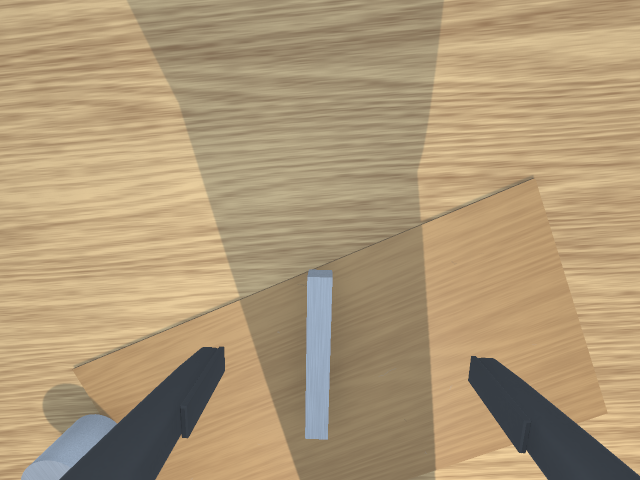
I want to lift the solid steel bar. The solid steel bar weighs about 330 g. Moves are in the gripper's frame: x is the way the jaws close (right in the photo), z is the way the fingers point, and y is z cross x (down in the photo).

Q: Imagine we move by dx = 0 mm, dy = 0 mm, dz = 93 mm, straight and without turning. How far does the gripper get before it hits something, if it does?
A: All the way

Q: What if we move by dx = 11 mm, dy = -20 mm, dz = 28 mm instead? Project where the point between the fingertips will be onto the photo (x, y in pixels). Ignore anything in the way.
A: (367, 295)

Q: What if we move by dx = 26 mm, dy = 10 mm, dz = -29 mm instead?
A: (426, 440)

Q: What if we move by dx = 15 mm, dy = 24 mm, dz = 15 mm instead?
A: (372, 392)

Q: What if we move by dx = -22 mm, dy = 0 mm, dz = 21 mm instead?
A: (298, 337)

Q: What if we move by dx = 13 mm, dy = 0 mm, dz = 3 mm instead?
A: (375, 360)

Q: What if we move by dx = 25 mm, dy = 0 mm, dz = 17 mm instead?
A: (397, 344)

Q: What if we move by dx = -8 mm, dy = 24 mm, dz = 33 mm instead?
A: (326, 367)
